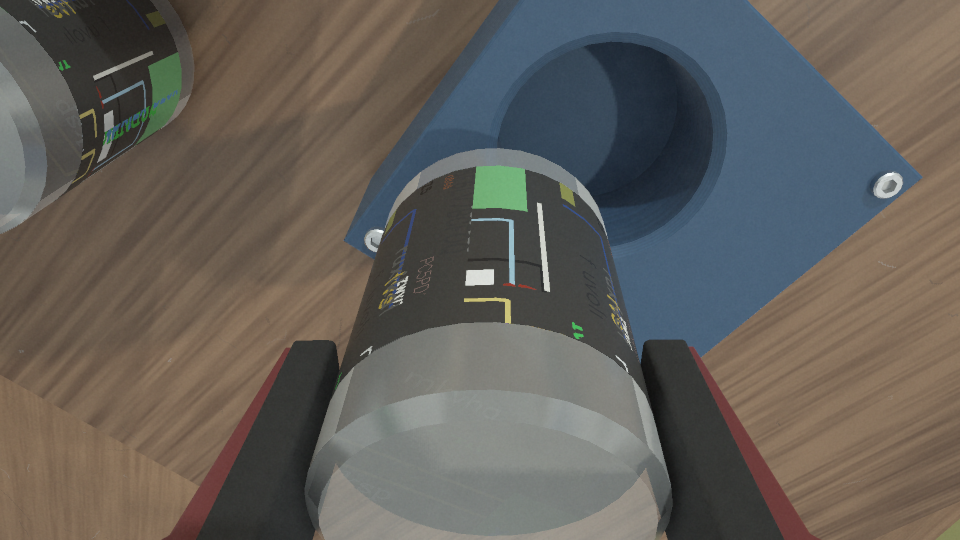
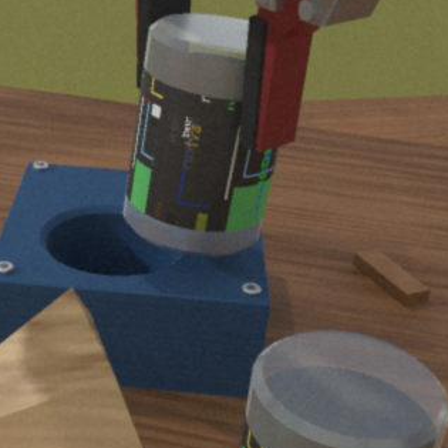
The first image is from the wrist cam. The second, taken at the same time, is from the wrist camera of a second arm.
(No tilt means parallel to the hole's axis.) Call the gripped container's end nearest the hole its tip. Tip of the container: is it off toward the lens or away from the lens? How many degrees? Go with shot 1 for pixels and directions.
Toward the lens, 4°

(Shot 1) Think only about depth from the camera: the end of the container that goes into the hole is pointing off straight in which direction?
Toward the camera

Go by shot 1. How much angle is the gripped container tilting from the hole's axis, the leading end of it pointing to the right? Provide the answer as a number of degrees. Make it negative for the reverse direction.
2

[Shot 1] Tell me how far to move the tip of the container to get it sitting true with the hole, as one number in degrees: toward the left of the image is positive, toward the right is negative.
2°

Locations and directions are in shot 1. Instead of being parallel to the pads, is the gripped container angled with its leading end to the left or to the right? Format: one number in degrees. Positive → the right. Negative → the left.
1

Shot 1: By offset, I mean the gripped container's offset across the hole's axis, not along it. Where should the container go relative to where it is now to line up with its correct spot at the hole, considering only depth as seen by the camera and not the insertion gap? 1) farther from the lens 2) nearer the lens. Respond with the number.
2

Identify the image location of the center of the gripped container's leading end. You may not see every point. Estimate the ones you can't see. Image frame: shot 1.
(495, 244)

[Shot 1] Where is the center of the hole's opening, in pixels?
(605, 158)

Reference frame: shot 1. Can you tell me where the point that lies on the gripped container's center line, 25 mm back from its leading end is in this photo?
(492, 331)

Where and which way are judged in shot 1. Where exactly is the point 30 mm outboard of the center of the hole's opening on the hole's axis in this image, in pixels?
(636, 229)

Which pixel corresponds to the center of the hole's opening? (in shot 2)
(113, 238)

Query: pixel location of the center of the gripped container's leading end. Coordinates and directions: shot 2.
(190, 226)

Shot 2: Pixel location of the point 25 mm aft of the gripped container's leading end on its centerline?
(204, 148)

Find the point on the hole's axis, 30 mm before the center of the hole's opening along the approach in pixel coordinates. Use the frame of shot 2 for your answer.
(118, 150)

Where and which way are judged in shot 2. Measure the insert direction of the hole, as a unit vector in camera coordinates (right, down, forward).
[-0.05, 0.85, 0.52]

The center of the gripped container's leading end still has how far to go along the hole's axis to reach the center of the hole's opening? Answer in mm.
11.3 mm

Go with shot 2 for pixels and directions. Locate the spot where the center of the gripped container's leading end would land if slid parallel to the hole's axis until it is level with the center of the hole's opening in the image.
(186, 258)

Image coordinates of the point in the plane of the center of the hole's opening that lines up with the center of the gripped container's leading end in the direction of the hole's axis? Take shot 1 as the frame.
(494, 217)
